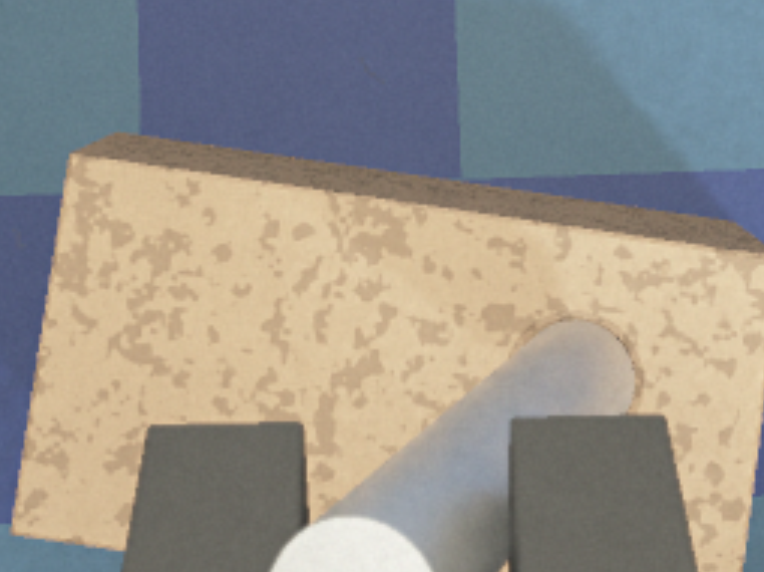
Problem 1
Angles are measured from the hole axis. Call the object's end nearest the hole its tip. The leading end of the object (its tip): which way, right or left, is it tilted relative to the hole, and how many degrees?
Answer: Right, 12.7°
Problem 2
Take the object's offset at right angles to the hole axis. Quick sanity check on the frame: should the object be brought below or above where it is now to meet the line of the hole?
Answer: Below
